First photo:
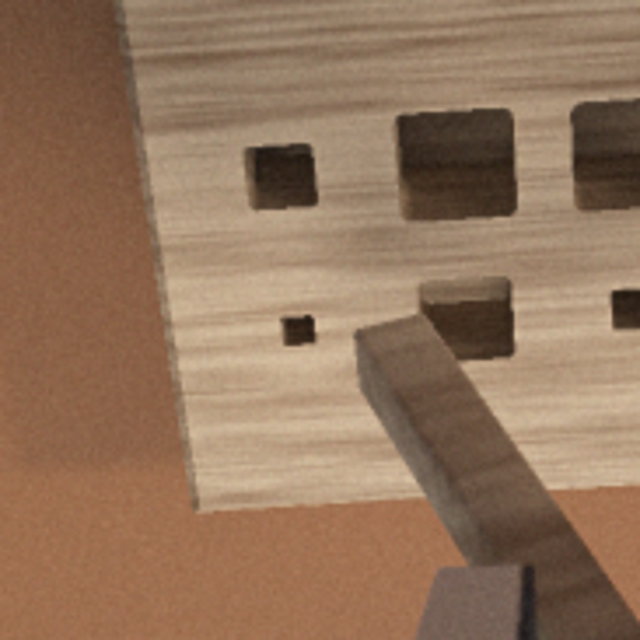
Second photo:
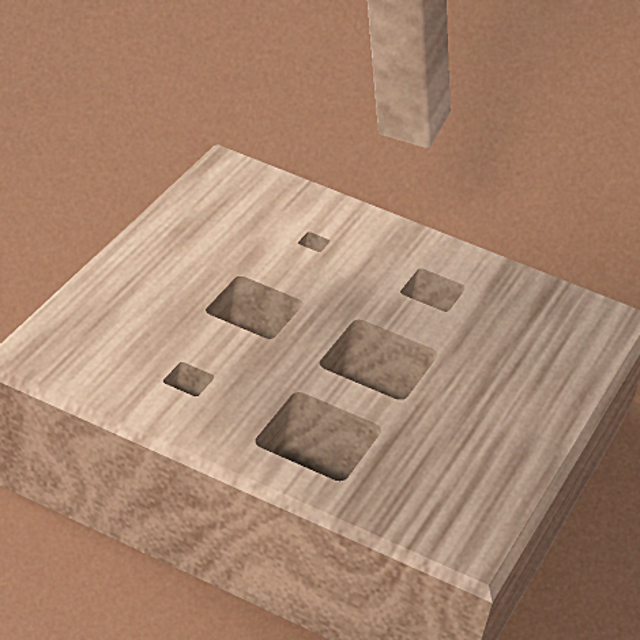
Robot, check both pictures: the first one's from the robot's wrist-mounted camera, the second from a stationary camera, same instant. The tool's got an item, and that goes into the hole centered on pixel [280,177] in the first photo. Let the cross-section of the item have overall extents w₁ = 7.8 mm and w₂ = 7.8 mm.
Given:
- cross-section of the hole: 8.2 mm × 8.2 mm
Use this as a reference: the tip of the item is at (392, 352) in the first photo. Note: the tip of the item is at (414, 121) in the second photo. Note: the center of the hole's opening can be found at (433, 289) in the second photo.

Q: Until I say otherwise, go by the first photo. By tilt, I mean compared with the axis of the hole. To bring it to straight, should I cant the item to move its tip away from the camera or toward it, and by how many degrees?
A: Tip away from the camera, 2°
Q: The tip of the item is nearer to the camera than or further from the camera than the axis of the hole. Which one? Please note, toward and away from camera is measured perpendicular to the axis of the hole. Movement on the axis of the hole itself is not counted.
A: further
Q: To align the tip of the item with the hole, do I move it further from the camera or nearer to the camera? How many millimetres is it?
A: nearer, 2.6 mm
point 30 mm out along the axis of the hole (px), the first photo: (265, 298)
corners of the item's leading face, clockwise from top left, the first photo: (353, 330), (425, 311), (429, 373), (359, 392)
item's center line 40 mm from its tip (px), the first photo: (547, 588)
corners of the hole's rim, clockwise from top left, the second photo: (419, 267), (467, 286), (447, 312), (398, 293)
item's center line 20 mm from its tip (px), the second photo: (407, 14)
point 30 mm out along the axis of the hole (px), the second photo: (473, 122)
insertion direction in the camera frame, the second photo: [-0.12, 0.75, 0.65]
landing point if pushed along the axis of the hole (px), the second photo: (371, 320)
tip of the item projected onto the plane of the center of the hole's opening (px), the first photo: (393, 206)
